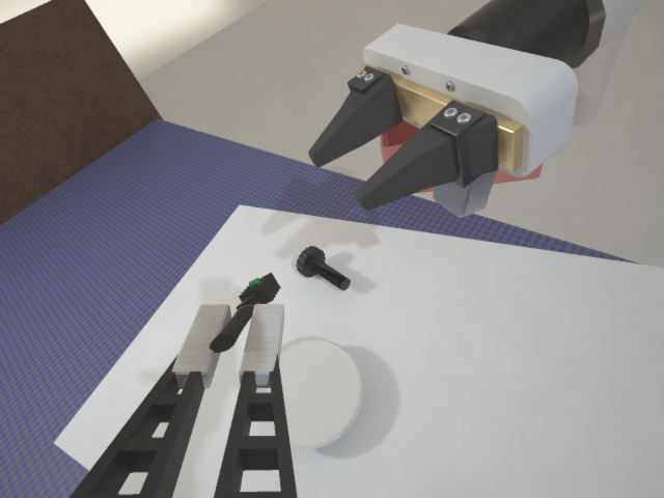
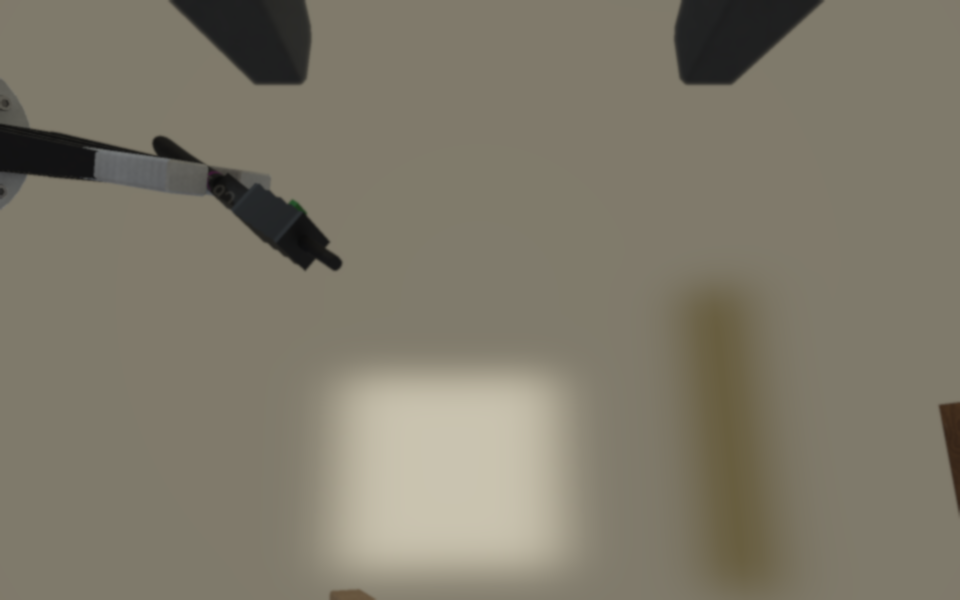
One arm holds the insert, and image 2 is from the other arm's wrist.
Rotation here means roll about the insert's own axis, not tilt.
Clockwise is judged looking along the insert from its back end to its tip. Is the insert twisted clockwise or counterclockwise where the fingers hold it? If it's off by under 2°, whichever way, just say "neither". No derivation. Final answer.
counterclockwise
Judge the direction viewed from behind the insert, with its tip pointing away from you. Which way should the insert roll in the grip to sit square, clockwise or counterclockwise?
clockwise
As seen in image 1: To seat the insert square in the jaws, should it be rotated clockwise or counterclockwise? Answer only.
clockwise
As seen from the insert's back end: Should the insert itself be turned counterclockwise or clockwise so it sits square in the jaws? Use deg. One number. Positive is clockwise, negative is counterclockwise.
29.9
